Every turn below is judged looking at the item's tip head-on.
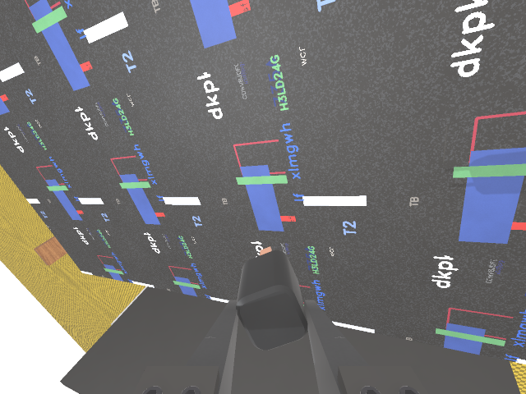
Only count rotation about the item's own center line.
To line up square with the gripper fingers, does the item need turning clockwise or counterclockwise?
Counterclockwise
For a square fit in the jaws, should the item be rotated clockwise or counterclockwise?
Counterclockwise
